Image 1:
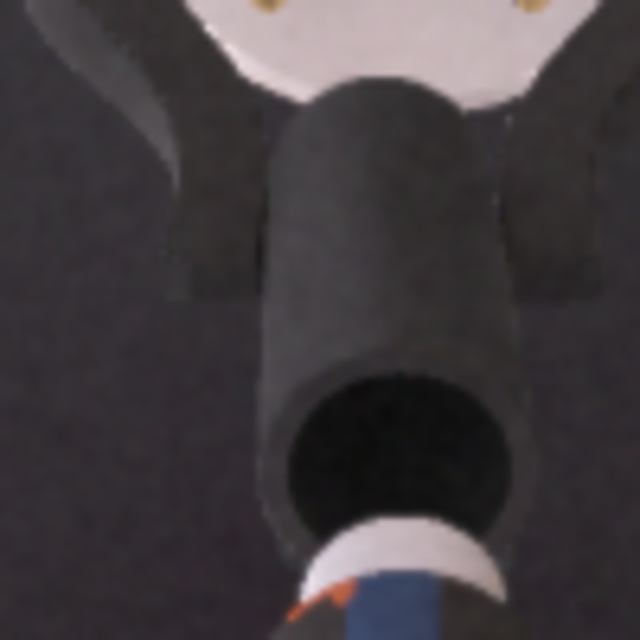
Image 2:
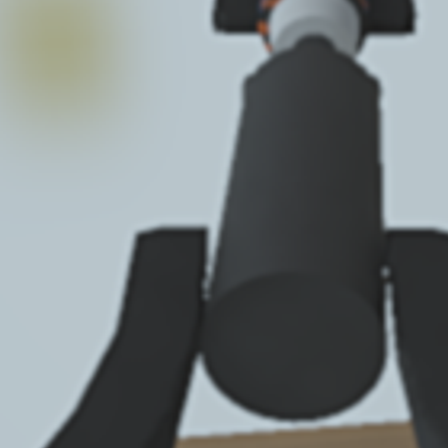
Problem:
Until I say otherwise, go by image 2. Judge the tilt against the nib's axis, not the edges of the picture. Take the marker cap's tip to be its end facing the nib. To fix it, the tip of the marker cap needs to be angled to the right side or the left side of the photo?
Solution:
It needs to be angled to the left side.
